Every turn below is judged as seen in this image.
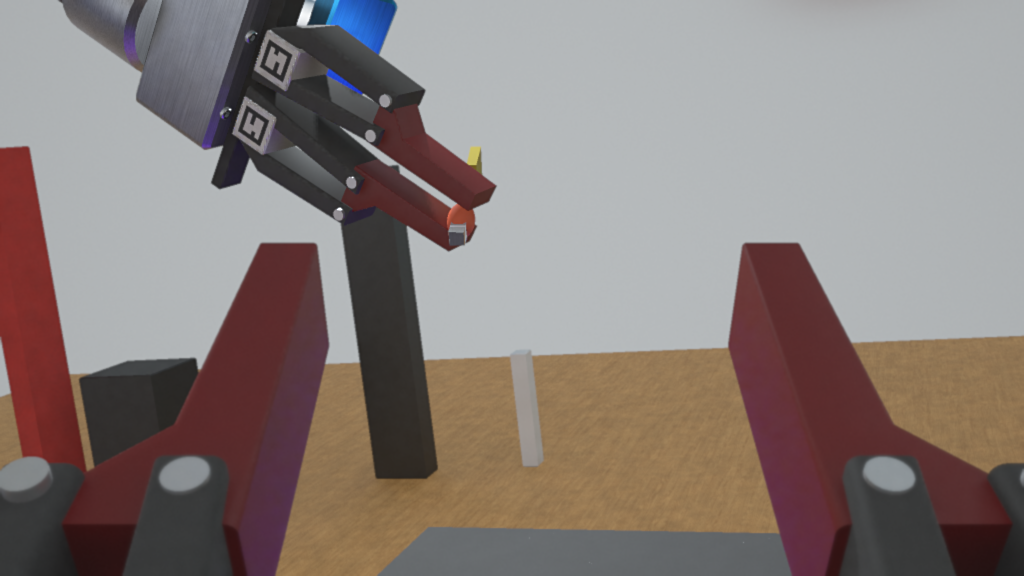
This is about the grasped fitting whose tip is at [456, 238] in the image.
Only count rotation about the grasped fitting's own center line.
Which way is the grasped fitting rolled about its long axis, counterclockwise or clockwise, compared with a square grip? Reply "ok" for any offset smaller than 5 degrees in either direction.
Counterclockwise
